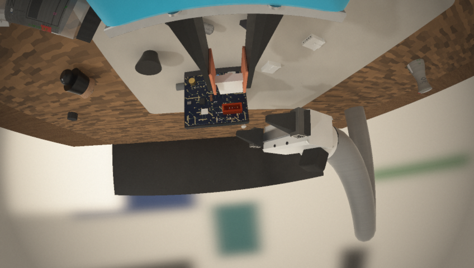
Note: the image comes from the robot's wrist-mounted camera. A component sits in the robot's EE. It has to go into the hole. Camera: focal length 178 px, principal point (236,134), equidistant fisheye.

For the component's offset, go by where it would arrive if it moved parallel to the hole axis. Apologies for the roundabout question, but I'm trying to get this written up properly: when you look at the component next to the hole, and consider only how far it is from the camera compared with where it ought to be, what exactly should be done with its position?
Move it farther from the camera

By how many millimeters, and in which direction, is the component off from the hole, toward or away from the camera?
6.1 mm toward the camera
